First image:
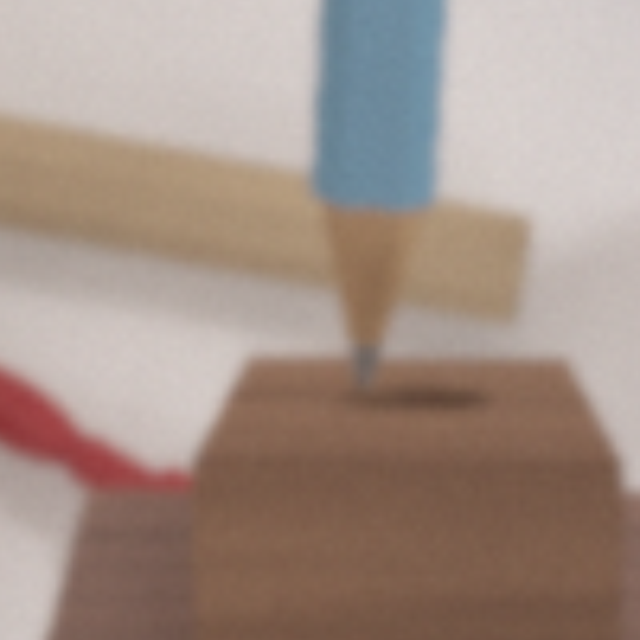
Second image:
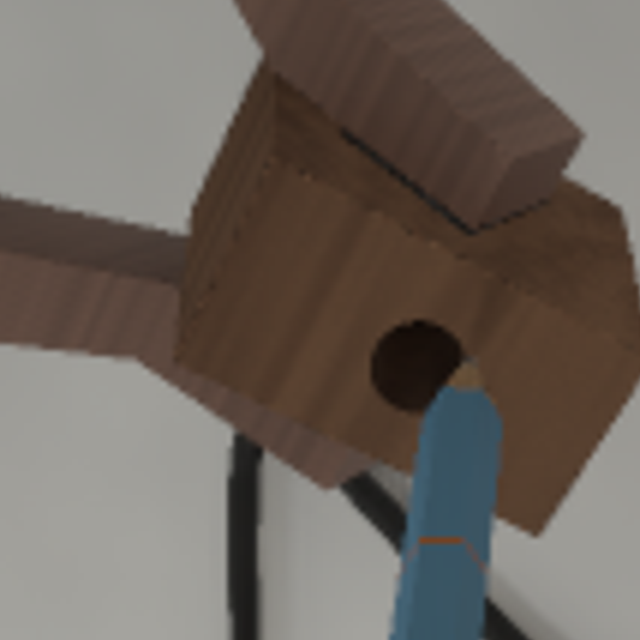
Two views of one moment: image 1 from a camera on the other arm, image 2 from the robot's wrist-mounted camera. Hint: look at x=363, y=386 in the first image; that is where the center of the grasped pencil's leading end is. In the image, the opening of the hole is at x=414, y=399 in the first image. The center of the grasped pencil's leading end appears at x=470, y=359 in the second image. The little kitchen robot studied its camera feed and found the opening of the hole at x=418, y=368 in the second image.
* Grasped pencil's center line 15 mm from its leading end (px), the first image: x=375, y=150
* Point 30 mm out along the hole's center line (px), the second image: x=426, y=527
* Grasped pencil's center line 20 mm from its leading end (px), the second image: x=457, y=464
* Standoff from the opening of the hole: 0.2 mm
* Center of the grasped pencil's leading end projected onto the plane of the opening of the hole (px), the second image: x=469, y=358
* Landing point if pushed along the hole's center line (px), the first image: x=363, y=389
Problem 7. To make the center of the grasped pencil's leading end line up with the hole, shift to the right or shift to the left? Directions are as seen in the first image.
Right
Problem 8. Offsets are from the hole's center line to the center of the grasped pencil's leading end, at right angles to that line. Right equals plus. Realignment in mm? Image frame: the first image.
3.3 mm
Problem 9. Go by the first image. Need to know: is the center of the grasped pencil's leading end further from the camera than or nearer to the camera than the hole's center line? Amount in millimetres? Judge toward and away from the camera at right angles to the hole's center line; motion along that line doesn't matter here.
4.1 mm further
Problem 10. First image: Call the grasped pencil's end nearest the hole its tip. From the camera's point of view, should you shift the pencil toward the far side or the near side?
The near side
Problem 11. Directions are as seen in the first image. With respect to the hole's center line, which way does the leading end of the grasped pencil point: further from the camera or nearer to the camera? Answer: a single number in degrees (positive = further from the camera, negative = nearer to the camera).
+5
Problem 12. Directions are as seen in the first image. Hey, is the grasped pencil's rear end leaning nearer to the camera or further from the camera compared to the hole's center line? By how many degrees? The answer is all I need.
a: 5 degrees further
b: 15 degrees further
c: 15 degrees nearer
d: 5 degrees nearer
d
